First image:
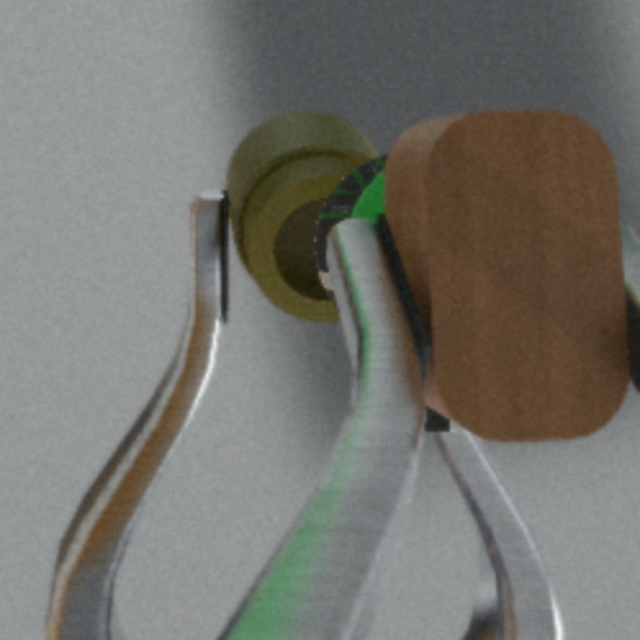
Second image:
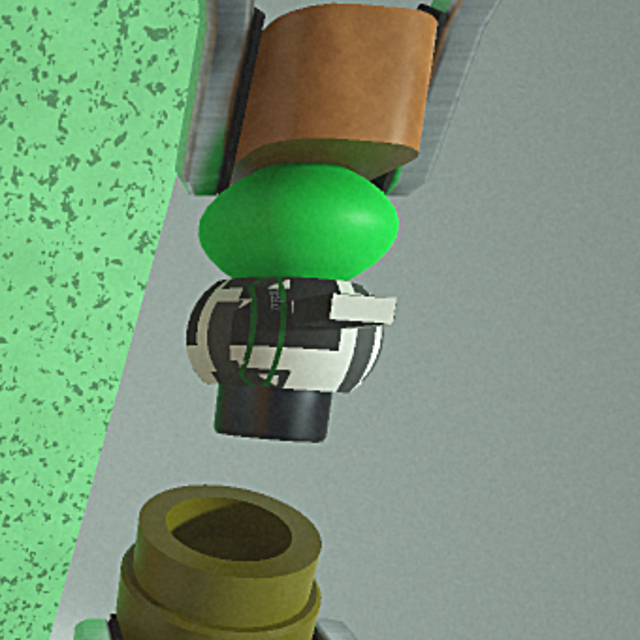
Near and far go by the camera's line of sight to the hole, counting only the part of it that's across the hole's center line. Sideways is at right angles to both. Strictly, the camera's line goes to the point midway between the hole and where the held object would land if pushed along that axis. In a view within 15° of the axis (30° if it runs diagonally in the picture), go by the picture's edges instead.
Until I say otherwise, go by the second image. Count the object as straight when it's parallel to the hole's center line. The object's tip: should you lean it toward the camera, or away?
away
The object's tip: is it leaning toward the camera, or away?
toward
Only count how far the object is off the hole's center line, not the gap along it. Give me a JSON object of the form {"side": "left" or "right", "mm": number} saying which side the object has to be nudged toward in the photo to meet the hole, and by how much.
{"side": "left", "mm": 2.6}
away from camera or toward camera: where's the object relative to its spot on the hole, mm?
away from camera, 7.0 mm
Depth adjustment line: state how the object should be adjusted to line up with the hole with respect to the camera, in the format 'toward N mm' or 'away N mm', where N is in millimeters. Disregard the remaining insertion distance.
toward 7.0 mm
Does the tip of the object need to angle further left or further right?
Further left
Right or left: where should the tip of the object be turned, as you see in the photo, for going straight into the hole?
left
